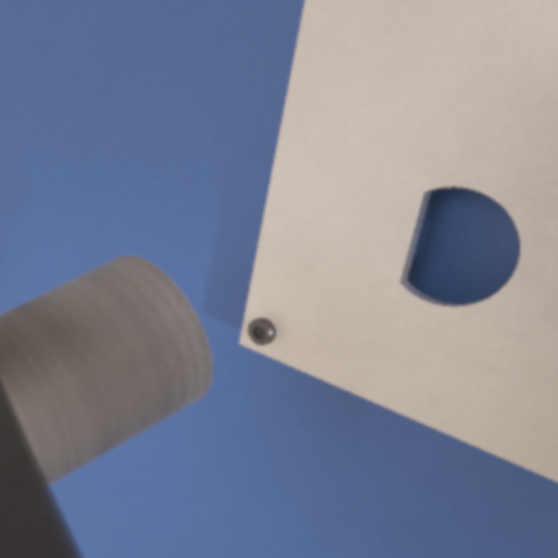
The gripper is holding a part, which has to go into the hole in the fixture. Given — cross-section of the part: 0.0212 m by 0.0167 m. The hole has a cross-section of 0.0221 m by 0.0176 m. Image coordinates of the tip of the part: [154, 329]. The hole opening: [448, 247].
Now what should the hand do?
Swing the part's tail end 10.0° toward the top of the picture and 16.3° toward the viewer, pivoting on its leading end. Turn it 6.4° clockwise, as seen from its tail end. Move the part 1.1 mm toward the bottom of the picture and 1.7 mm toward the viewer. Then guide it straight in.
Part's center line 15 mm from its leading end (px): [59, 379]
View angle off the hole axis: 25.0°
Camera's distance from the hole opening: 16.1 cm
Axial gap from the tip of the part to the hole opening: 75.0 mm
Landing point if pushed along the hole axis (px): [436, 244]
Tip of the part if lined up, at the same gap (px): [166, 334]
